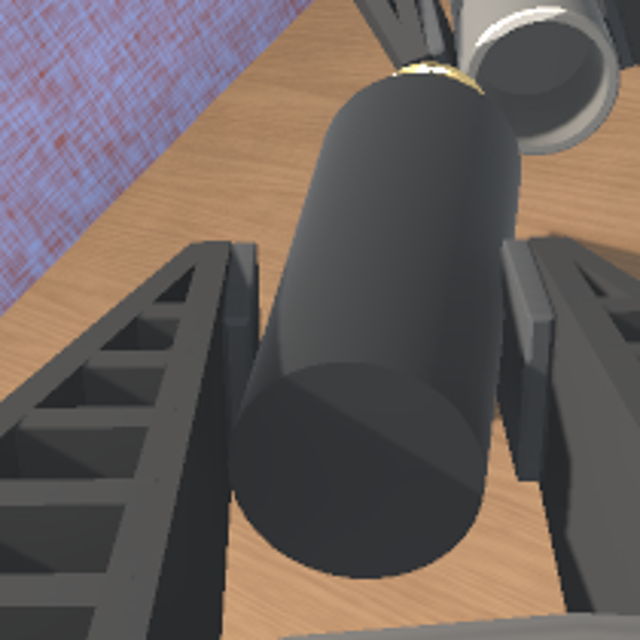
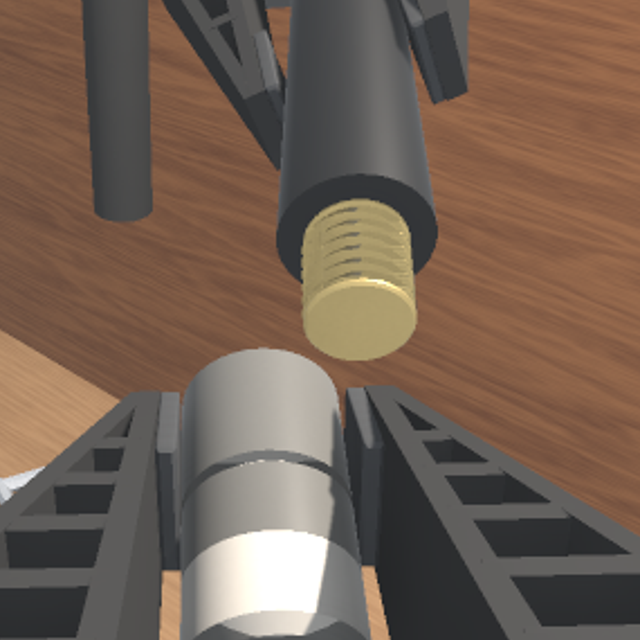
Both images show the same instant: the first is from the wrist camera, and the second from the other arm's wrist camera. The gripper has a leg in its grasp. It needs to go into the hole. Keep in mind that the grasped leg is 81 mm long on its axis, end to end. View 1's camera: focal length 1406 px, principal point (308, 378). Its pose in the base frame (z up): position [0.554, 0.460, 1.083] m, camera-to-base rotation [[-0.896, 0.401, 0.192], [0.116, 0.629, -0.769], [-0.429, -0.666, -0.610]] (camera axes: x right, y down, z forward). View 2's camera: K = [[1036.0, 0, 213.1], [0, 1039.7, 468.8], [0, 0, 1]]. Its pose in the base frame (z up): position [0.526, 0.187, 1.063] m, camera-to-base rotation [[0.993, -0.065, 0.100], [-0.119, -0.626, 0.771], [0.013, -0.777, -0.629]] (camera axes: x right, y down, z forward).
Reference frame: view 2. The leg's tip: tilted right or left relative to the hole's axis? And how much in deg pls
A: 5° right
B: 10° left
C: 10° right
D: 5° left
D

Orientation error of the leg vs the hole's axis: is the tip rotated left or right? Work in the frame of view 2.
Left

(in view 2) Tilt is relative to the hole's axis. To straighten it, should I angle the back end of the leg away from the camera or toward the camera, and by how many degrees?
Away from the camera, 6 degrees

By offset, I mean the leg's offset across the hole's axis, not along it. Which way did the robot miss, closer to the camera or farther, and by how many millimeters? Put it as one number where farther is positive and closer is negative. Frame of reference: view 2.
-3.2 mm
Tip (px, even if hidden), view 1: (430, 121)
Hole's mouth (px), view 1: (541, 85)
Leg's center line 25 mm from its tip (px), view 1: (413, 197)
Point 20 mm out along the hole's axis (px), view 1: (558, 151)
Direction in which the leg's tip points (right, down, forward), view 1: [0.15, -0.49, 0.86]
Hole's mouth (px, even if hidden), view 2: (259, 406)
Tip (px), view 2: (359, 324)
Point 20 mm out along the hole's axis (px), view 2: (253, 311)
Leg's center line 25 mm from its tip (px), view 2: (354, 203)
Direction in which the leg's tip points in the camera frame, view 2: [-0.05, 0.81, -0.59]
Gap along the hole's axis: 10.1 mm
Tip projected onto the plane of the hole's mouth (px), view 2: (368, 374)
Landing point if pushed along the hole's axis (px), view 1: (427, 89)

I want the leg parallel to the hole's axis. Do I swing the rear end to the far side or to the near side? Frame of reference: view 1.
Far side

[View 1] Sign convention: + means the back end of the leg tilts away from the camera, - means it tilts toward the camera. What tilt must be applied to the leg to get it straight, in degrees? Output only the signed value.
+6
